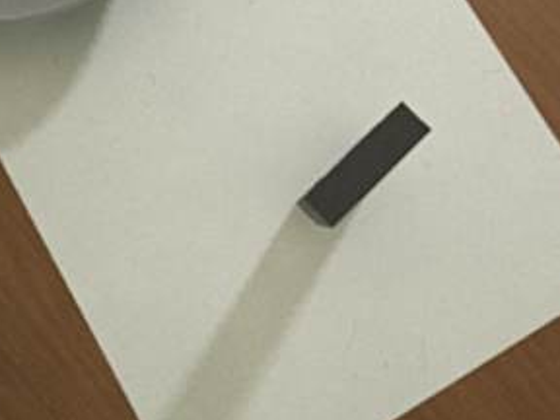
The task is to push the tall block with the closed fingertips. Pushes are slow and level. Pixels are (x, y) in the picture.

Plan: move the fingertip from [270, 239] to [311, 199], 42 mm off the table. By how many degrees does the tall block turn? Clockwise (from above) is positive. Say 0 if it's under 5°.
0
